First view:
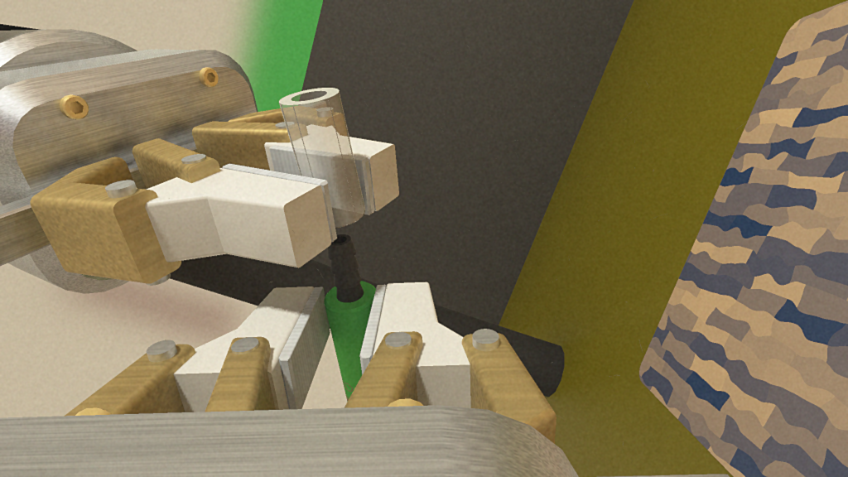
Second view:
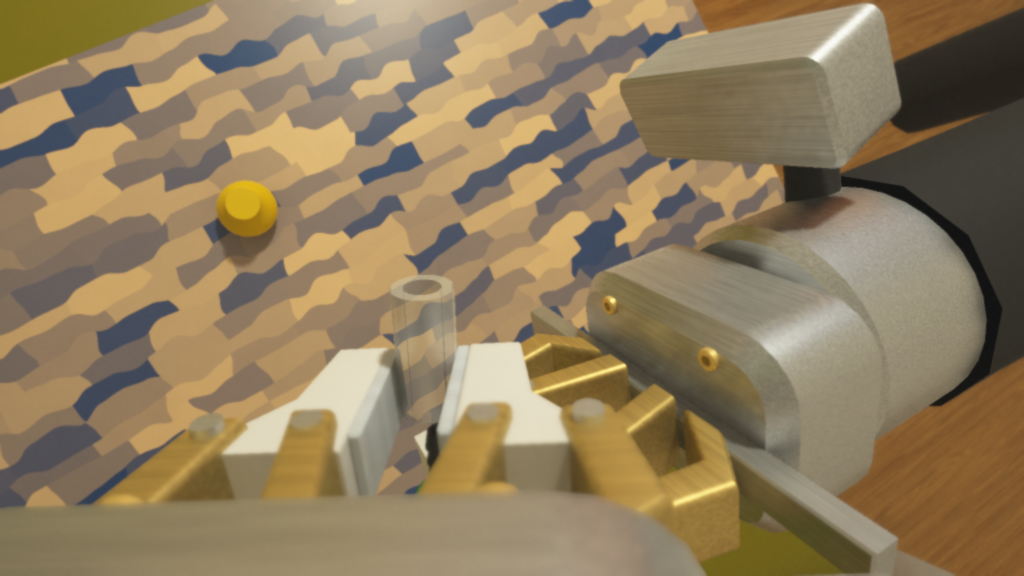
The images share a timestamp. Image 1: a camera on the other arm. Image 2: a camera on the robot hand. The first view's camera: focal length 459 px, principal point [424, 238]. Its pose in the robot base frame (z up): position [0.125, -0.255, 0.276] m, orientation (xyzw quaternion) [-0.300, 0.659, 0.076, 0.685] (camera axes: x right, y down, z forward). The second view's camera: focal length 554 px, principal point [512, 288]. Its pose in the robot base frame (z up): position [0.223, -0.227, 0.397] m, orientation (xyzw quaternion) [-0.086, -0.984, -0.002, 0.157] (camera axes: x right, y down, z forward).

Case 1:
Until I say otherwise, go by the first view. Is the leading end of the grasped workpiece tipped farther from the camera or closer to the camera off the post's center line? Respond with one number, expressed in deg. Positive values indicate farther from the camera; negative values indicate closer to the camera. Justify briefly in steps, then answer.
Leading end at [339, 215]
20 mm back along its center line: [316, 124]
If it were straight, that would be at [322, 122]
The difference has a component of 0.4 px closer to the camera
At about 1.34 px/mm, that's 0.4 / 1.34 = 0.3 mm
Its tail end leans asin(0.3 / 20) = 1° that way, so its leading end points farther from the camera
So: 1
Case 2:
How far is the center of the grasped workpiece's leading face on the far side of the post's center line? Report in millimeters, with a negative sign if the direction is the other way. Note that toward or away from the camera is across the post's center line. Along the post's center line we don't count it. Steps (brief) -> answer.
The first view: leading end at [339, 215], post at [339, 239]
The second view: leading end at [429, 406], post at [439, 430]
Let g be the gap along the axis, d the offset away from the first view's camera, and s the offset to the right in the first view
s ≈ 1.1 mm
In the first view it looks 5.1 mm out along the axis: 0.88 g + 0.47 d = 5.1
In the second view it looks -1.3 mm across the axis (right is positive): -0.86 d - 0.51 s = -1.3
Solving: g = 5.3 mm, d = 0.9 mm
So: 0.9
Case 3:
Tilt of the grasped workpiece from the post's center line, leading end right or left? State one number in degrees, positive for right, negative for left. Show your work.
Leading end at [339, 215]
20 mm back along its center line: [316, 124]
If it were straight, that would be at [322, 122]
The difference has a component of 5.9 px left
At about 5.32 px/mm, that's 5.9 / 5.32 = 1.1 mm
Its tail end leans asin(1.1 / 20) = 3° that way, so its leading end points right
So: 3
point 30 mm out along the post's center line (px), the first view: [311, 99]
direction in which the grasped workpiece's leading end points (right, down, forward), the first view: [0.13, 0.85, 0.52]
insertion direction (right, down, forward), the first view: [0.08, 0.87, 0.49]
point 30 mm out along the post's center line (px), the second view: [423, 288]
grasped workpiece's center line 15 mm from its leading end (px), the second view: [425, 338]
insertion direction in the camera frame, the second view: [0.04, 0.92, 0.38]
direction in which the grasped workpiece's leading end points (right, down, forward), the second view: [-0.01, 0.91, 0.41]
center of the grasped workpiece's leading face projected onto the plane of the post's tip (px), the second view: [432, 429]
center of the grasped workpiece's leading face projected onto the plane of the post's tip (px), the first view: [344, 237]
